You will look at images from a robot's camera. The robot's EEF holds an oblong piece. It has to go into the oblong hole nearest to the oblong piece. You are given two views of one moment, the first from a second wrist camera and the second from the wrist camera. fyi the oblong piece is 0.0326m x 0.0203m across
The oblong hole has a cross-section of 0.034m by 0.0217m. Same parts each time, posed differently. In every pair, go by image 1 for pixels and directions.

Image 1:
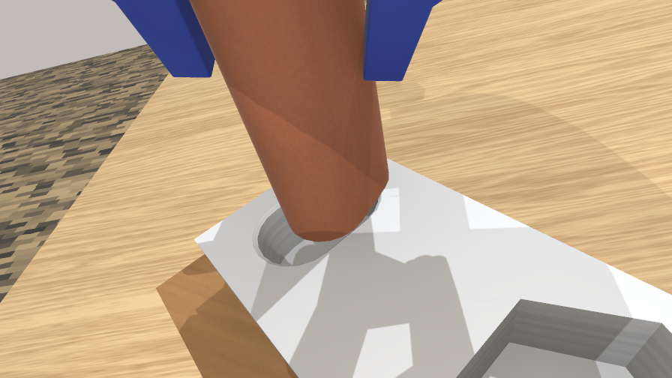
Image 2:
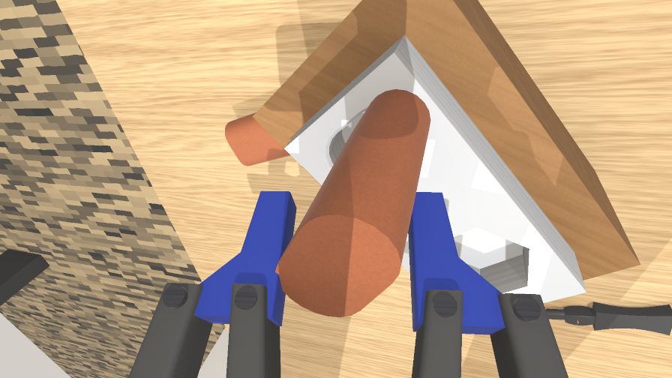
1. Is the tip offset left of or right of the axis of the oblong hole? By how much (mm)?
right, 7 mm
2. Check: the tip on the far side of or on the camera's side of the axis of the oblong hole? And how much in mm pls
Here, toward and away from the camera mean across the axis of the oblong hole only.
far side, 4 mm

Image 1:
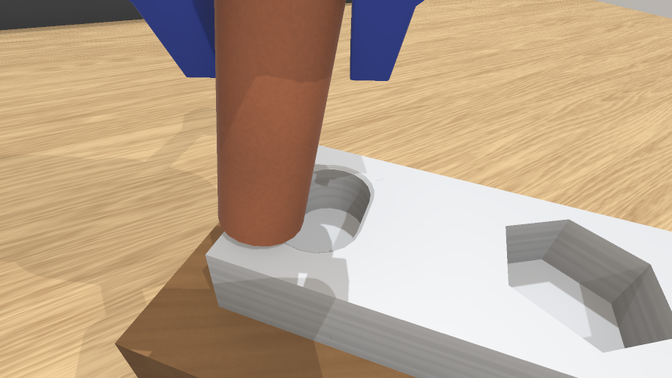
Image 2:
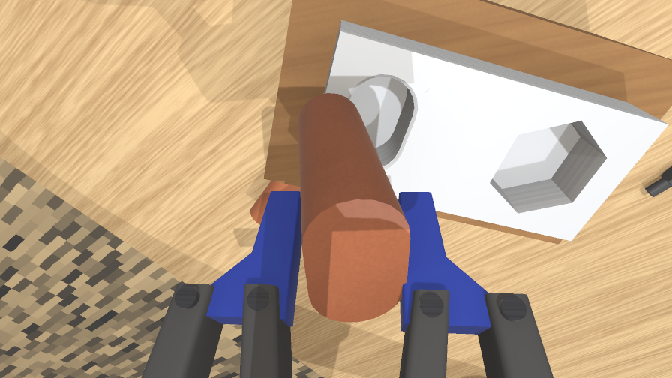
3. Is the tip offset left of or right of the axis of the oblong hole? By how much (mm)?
left, 15 mm
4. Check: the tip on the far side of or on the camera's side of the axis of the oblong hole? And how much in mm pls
camera's side, 1 mm
